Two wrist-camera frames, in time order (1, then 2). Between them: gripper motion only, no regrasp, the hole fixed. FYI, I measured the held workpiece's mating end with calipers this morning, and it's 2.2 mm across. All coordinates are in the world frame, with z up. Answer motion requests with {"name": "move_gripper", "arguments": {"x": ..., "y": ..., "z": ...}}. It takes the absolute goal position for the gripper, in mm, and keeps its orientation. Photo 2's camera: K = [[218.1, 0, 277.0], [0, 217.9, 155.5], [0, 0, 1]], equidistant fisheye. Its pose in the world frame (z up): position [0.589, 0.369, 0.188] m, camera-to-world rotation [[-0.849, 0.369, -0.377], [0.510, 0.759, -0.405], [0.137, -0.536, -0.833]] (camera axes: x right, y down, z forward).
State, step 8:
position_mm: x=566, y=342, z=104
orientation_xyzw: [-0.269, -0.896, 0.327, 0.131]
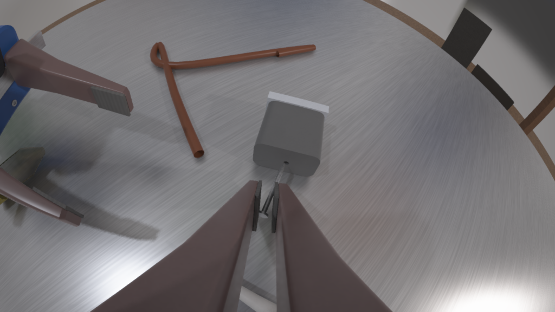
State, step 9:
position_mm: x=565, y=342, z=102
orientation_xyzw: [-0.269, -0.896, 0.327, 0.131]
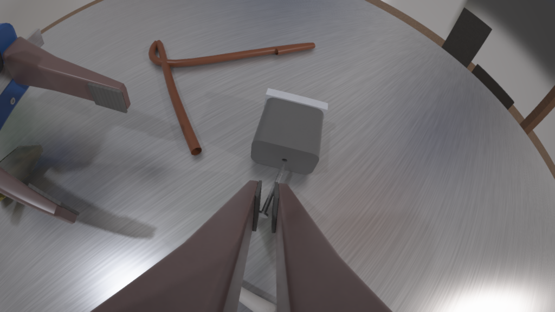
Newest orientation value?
[-0.269, -0.896, 0.327, 0.131]

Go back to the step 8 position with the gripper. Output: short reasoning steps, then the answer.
Now at x=565, y=342, z=102
Move by x=1, y=0, z=2
x: 565 + 1 = 566
y: 342 + 0 = 342
z: 102 + 2 = 104
=> {"name": "move_gripper", "arguments": {"x": 566, "y": 342, "z": 104}}
